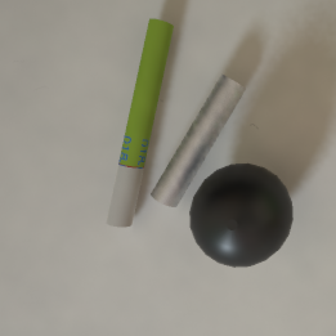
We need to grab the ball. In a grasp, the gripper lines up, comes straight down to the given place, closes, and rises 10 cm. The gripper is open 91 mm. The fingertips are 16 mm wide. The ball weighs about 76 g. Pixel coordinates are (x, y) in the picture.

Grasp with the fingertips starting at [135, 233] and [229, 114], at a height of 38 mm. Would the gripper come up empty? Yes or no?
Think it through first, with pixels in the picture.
Way in: clear.
Between the pads: nothing. They close 5 mm to the side of it.
Answer: Yes
